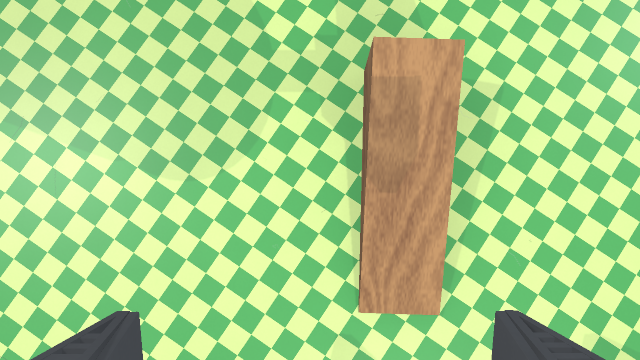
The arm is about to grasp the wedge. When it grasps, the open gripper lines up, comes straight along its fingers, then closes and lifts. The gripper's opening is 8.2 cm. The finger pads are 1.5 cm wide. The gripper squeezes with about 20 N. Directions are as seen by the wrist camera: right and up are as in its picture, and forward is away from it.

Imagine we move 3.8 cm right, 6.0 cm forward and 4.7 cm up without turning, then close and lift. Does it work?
No.

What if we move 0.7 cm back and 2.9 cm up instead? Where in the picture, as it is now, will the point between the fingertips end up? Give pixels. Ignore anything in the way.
[317, 218]
